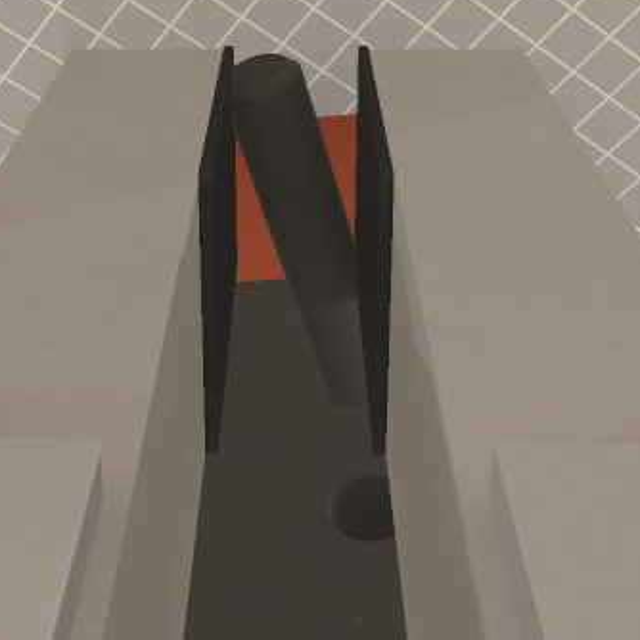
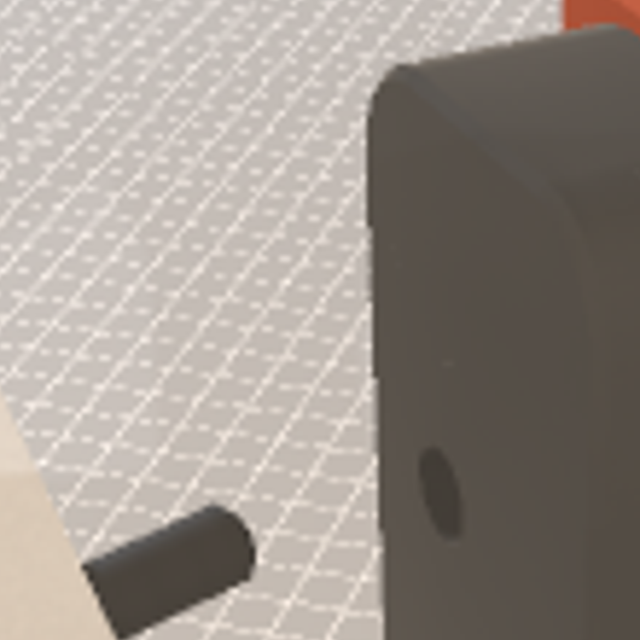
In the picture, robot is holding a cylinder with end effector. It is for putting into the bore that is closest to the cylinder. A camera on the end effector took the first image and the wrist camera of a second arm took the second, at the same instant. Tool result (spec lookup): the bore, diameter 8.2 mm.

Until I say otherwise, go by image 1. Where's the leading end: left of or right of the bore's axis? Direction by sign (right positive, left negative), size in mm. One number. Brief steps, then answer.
Leading end at (361, 388), bore at (369, 506)
Gap along the axis ≈ 17.1 mm
Pushed straight in, it lands at (370, 513)
Its miss has a component of 0.5 px right
Scale that way ≈ 10.3 px/mm
Offset = 0.5 / 10.3 = 0.0 mm
Final answer: 0.0
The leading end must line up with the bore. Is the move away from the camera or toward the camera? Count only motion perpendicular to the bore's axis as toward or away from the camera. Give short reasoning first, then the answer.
Image 1: leading end at (361, 388), bore at (369, 506)
Image 2: leading end at (240, 537), bore at (441, 494)
Let g be the gap along the axis, d the offset away from image 1's camera, and s the offset to the right in image 1
s ≈ 0.0 mm
In image 1 it looks 10.1 mm out along the axis: 0.63 g + 0.78 d = 10.1
In image 2 it looks 15.8 mm out along the axis: 0.93 g + 0.21 d + 0.29 s = 15.8
Solving: g = 17.2 mm, d = -0.9 mm
Final answer: away
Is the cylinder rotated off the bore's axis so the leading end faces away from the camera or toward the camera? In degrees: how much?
toward, 4°
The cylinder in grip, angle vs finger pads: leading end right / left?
right
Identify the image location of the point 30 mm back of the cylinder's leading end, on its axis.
(269, 103)
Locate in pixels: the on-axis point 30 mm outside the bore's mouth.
(352, 271)
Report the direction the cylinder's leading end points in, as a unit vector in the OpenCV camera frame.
[0.28, 0.84, 0.47]
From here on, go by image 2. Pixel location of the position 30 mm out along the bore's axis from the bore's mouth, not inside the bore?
(80, 590)
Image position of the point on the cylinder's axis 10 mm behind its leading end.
(128, 590)
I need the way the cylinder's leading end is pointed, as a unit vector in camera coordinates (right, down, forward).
[0.79, -0.44, 0.42]
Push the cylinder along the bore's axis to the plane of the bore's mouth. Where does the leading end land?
(440, 484)
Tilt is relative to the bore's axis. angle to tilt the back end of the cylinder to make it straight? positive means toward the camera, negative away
-7°
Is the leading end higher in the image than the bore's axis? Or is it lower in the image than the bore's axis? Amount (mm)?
higher, 0.7 mm
